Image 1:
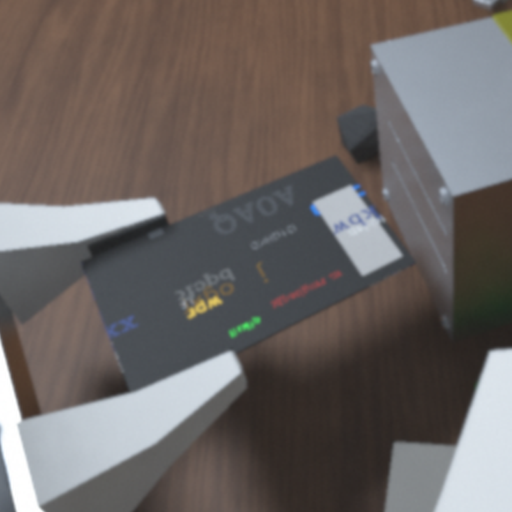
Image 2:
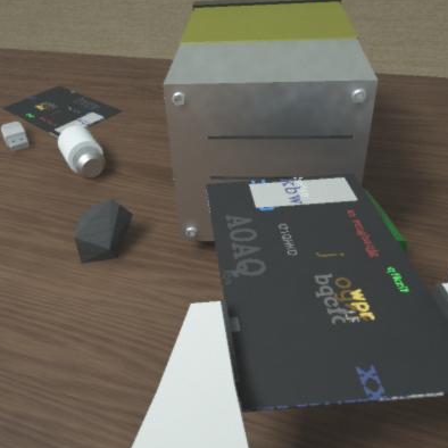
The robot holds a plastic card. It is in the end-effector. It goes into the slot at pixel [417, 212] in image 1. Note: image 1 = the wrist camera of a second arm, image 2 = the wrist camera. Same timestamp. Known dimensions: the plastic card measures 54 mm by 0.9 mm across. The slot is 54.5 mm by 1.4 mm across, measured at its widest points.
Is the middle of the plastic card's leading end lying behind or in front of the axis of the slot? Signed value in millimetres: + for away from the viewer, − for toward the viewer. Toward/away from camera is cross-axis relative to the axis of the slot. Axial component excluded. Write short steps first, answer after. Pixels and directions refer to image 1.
Image 1: tip at (374, 205), slot at (417, 212)
Image 2: tip at (279, 179), slot at (278, 178)
Let g be the gap along the axis, d the offset away from image 1's camera, and s the offset downward in image 1
s ≈ -6.2 mm
In image 1 it looks 12.9 mm out along the axis: 0.98 g + 0.21 d = 12.9
In image 2 it looks 0.5 mm across the axis (right is positive): -0.7 d + 0.71 s = 0.5
Solving: g = 14.7 mm, d = -7.0 mm
Answer: -7.0

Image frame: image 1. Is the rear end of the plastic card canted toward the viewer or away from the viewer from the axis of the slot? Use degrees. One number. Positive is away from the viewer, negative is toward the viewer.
-7

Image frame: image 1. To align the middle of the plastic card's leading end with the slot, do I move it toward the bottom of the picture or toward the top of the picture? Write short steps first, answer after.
Tip at (374, 205), slot at (417, 212)
Gap along the axis ≈ 14.6 mm
Pushed straight in, it lands at (416, 193)
Its miss has a component of 18.4 px toward the top of the picture
Scale that way ≈ 2.98 px/mm
Offset = 18.4 / 2.98 = 6.2 mm
Answer: down

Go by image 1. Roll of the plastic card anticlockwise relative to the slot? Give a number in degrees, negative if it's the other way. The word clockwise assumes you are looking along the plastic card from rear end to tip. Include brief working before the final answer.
Across its tip, its midline runs from (338, 157) to (414, 259)
Matched to the slot, that would run from (338, 159) to (414, 258)
So it's rolled about 2° clockwise
Answer: -2

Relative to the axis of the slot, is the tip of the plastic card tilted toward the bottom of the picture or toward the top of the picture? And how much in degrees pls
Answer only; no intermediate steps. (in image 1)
8 degrees up

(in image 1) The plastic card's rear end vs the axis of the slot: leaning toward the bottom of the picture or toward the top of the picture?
down
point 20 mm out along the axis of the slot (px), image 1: (360, 229)
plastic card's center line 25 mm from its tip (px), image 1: (303, 237)
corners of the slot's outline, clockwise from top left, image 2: (212, 176), (346, 177), (346, 180), (212, 179)
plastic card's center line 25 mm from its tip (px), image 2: (296, 222)
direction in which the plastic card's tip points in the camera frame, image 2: [-0.06, -0.56, 0.83]
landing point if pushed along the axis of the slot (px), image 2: (278, 158)
